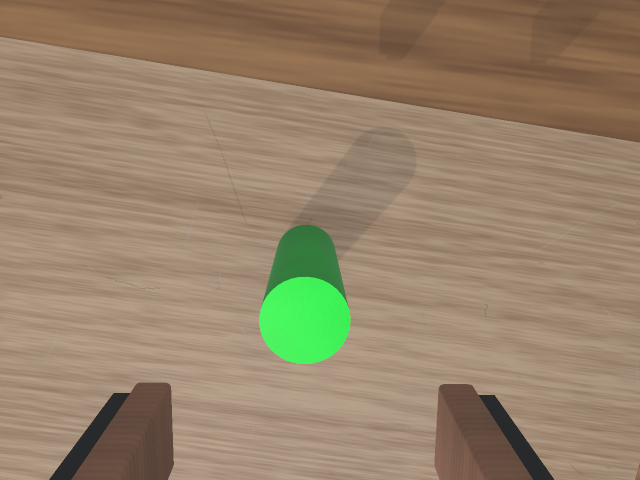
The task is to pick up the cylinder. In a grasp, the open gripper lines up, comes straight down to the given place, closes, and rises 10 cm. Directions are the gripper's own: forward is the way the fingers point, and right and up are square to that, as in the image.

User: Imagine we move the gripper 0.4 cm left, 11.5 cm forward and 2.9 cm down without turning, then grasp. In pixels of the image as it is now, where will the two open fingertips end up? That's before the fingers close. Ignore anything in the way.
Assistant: (232, 348) and (361, 348)

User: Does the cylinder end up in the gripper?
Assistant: No
